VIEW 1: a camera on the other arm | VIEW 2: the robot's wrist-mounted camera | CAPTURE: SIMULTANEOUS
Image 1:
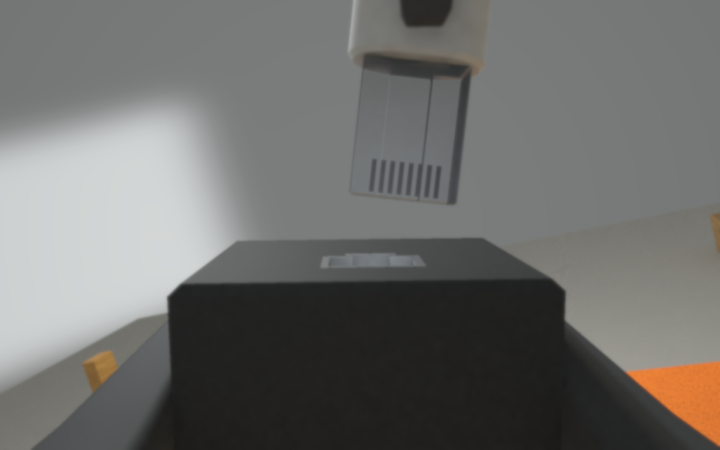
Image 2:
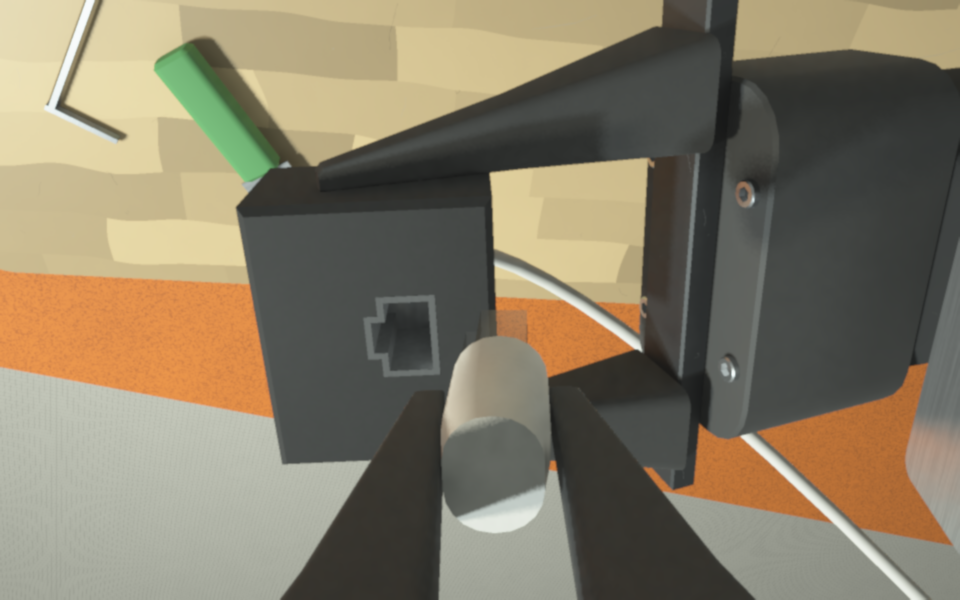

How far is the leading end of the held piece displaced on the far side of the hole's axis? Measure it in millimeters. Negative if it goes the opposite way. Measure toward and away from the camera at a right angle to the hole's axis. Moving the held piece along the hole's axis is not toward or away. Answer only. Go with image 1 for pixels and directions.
-14.6
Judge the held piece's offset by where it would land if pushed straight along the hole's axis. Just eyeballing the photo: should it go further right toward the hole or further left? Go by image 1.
It should go further left.
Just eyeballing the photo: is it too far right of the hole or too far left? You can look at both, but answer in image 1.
It's too far right.
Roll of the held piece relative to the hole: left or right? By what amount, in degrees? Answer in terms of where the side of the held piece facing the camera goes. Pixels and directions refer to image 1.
Left, 1°
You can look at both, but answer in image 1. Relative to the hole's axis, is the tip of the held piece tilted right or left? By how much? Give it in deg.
Left, 6°
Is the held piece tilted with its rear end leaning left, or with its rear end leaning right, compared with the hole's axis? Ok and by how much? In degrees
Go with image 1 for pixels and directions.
Right, 6°
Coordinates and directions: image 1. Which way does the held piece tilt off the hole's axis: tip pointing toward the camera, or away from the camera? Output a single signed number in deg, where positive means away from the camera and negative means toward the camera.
-5
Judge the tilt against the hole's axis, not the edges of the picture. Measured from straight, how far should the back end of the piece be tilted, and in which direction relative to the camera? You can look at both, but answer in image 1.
5°, toward the camera
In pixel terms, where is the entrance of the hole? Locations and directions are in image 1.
(372, 261)
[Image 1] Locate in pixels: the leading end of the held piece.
(400, 199)
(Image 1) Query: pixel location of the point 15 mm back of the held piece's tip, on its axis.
(415, 66)
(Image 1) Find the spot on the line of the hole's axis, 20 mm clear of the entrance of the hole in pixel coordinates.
(371, 117)
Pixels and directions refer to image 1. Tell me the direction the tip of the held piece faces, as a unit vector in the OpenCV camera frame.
[-0.11, 0.99, 0.04]
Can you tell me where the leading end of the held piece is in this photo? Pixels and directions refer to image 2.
(504, 347)
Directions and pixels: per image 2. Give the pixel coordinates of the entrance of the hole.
(408, 336)
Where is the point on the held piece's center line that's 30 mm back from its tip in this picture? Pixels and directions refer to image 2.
(495, 448)
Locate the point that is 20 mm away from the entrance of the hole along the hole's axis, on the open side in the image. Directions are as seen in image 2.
(398, 405)
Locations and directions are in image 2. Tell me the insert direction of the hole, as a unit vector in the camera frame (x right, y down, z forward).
[-0.02, -0.42, 0.91]
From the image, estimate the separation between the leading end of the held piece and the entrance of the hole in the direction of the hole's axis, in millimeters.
9.7 mm
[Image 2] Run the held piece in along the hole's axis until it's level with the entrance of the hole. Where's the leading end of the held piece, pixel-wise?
(501, 317)
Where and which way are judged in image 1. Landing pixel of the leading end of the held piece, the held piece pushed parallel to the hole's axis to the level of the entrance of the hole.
(400, 284)
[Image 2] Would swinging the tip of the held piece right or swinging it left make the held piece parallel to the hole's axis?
Left
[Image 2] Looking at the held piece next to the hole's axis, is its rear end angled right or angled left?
Left
